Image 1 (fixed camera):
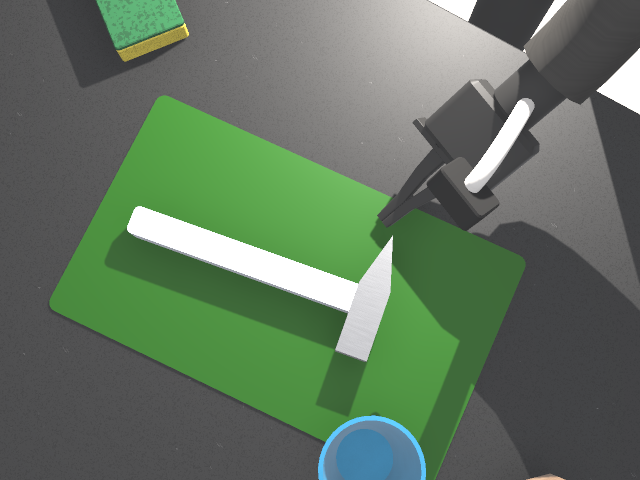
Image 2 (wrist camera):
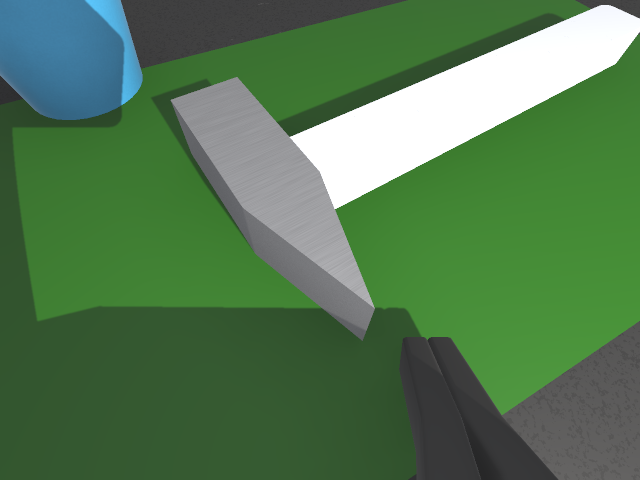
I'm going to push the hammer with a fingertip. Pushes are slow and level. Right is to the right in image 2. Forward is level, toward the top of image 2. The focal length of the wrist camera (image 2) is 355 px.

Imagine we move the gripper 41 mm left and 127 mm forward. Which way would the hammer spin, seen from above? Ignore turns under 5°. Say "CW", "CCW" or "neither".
CCW

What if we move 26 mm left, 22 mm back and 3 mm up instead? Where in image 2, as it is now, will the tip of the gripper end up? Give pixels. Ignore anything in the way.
(343, 437)
